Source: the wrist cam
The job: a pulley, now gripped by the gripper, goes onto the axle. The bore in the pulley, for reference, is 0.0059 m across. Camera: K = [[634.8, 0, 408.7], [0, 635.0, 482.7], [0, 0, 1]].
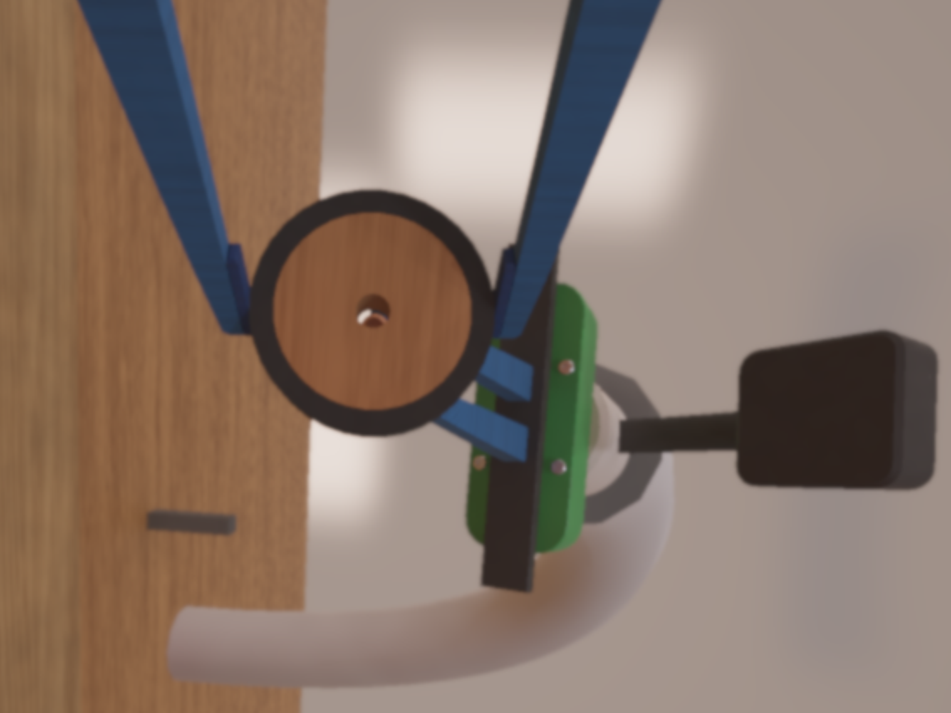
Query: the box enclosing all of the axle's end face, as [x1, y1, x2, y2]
[365, 317, 383, 335]
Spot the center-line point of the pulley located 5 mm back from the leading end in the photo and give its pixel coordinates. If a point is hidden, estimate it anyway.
[373, 318]
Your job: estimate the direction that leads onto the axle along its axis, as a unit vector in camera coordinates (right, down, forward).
[-0.06, 0.02, 1.00]
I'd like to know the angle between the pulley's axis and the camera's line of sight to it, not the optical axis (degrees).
15°
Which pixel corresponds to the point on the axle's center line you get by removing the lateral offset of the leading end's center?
[374, 326]
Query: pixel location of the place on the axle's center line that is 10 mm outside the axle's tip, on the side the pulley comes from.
[374, 311]
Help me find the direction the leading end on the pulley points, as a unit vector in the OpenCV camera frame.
[-0.05, 0.02, 1.00]
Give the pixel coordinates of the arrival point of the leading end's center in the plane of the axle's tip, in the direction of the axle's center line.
[373, 326]
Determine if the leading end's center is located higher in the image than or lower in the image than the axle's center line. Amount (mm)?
0 mm
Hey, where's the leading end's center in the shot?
[373, 325]
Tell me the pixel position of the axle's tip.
[374, 326]
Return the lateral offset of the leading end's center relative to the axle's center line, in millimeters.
0 mm
